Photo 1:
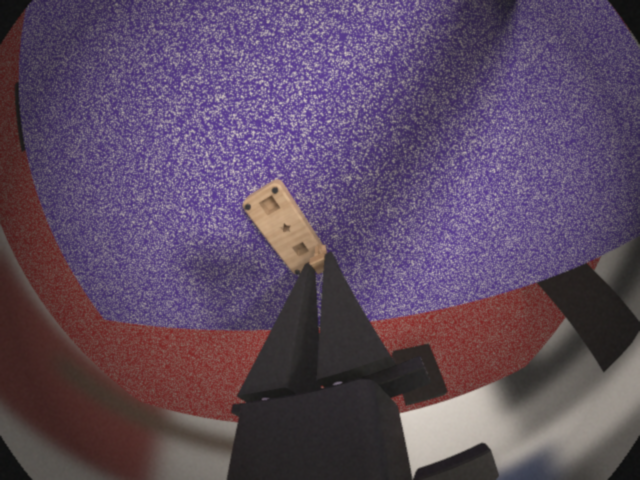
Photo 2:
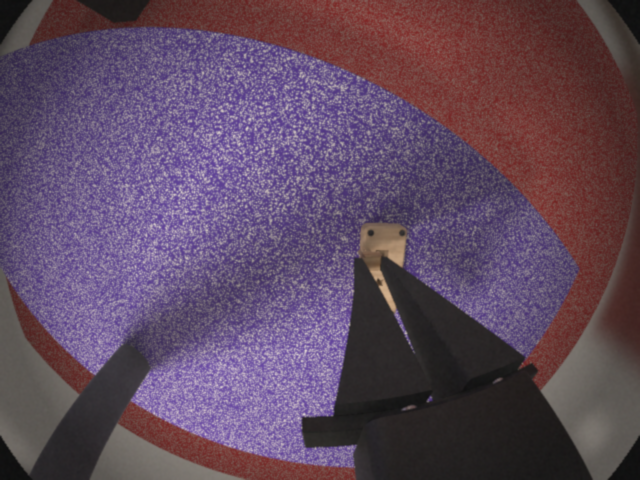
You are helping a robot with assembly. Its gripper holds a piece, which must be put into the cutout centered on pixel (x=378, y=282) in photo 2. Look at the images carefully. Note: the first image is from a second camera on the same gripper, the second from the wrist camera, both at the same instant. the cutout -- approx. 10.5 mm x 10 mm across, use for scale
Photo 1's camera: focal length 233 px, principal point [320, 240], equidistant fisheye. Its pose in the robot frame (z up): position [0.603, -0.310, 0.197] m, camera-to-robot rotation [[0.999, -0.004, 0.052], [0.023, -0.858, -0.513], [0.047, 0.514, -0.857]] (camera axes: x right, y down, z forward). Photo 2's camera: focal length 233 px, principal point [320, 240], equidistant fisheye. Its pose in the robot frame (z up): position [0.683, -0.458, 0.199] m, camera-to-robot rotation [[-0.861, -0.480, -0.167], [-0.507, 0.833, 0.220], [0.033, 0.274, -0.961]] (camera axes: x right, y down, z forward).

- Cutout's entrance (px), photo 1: [285, 228]
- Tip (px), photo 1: [320, 247]
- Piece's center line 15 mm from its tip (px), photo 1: [320, 257]
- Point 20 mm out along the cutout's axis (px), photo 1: [283, 239]
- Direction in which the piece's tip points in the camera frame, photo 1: [0.00, -0.53, 0.85]
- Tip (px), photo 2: [362, 251]
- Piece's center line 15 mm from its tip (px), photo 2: [367, 257]
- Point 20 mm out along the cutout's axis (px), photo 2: [385, 293]
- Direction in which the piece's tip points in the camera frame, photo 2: [-0.08, -0.28, 0.96]
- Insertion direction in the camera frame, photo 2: [-0.03, -0.27, 0.96]
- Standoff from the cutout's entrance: 3 mm
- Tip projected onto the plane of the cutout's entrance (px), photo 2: [362, 250]
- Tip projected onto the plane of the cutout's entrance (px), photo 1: [320, 245]
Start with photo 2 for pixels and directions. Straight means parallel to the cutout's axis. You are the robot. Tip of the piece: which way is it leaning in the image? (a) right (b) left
b
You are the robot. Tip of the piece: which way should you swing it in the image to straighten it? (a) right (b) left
a
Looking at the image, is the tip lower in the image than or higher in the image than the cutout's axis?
Higher
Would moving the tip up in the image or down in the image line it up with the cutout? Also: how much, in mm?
32 mm down
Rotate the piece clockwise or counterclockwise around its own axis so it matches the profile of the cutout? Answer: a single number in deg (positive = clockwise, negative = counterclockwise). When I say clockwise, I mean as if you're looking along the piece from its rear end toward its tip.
1.1
